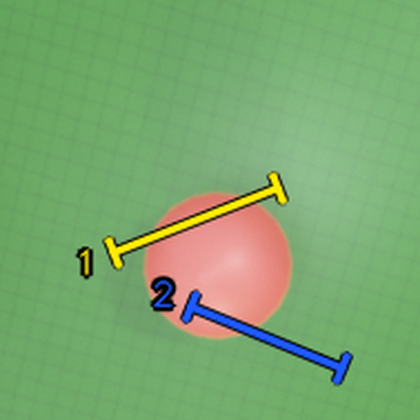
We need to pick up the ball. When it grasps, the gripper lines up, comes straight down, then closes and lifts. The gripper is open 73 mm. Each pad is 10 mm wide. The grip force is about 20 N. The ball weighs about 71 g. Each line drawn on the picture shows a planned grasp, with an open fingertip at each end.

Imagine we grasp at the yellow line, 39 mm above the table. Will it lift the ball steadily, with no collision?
No
